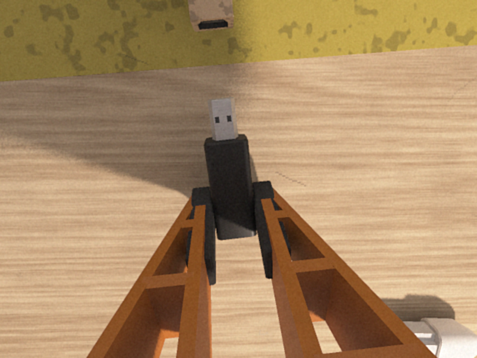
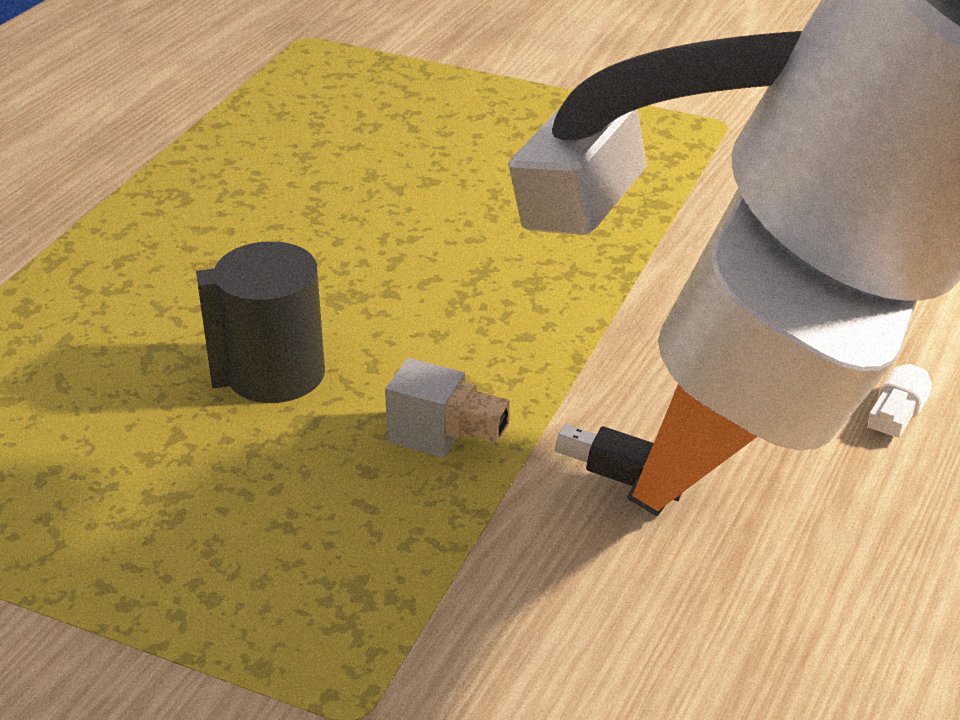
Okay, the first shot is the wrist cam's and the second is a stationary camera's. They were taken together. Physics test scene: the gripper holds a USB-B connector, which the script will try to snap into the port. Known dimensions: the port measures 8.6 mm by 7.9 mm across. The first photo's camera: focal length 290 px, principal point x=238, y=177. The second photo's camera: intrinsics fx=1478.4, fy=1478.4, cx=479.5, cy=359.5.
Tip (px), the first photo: x=220, y=98
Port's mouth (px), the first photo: x=213, y=24
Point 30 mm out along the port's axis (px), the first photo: x=224, y=131
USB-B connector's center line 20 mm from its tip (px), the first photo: x=228, y=162
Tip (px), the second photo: x=559, y=436
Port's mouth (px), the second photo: x=503, y=421
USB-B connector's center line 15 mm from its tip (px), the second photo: x=601, y=450
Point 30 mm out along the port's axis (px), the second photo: x=586, y=443
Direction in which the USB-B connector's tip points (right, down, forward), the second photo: [-0.92, -0.30, 0.23]
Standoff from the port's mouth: 2.04 cm
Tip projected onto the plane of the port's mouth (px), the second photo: x=503, y=421
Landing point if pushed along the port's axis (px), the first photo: x=213, y=24

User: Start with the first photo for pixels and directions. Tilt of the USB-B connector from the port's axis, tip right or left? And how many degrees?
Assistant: 1° left

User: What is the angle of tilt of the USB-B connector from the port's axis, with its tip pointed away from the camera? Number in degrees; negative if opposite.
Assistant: -5

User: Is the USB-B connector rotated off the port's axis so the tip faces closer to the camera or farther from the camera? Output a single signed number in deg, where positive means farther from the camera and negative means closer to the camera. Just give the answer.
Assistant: -5
